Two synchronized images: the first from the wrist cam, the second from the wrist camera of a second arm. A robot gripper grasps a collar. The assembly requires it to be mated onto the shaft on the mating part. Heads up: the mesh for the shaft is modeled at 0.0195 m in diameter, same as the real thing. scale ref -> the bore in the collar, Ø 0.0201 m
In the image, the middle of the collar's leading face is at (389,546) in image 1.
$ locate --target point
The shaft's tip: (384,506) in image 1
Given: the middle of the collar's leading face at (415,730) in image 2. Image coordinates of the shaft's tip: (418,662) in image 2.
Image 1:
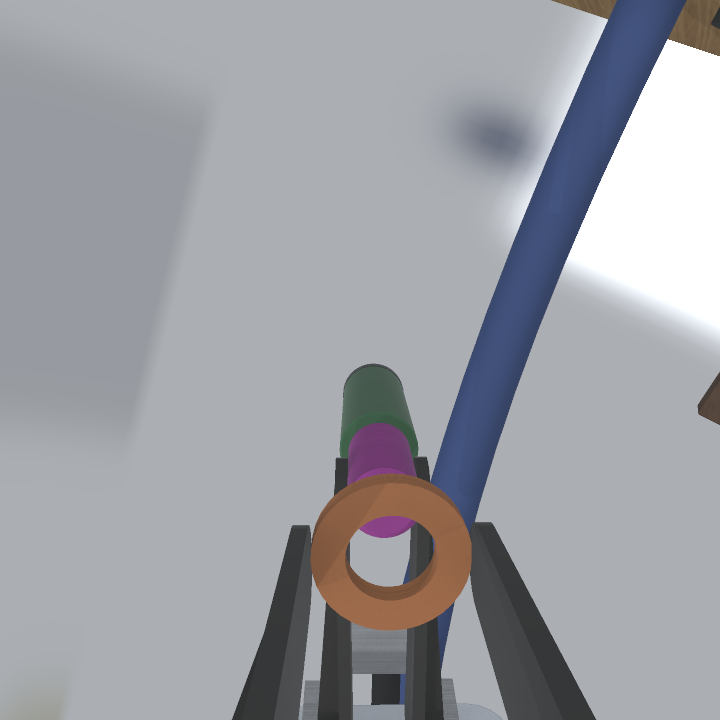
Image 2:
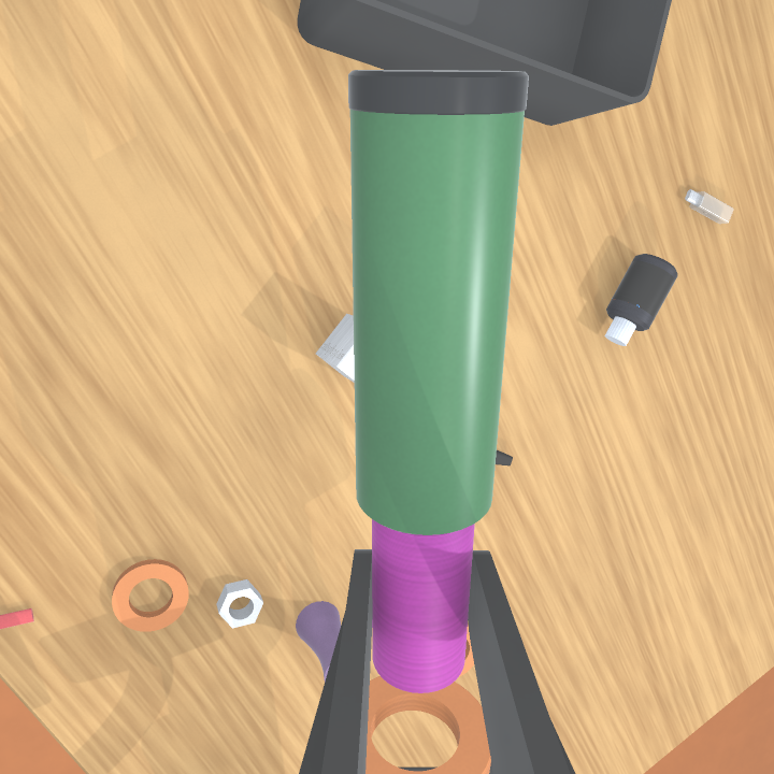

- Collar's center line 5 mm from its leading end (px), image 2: (414,745)
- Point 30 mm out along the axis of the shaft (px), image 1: (391,567)
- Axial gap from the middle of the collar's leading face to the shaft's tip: 20.8 mm
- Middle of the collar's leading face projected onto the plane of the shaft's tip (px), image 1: (385,506)
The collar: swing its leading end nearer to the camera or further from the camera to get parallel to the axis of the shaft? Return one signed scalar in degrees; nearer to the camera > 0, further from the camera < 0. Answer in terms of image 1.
-0.7
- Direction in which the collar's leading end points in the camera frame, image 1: [-0.03, -0.22, 0.98]
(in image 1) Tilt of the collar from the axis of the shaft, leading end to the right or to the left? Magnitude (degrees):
1.3° left
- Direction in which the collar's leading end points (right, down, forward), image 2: [0.03, -0.91, -0.41]
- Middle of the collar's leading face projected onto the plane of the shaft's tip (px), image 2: (417,662)
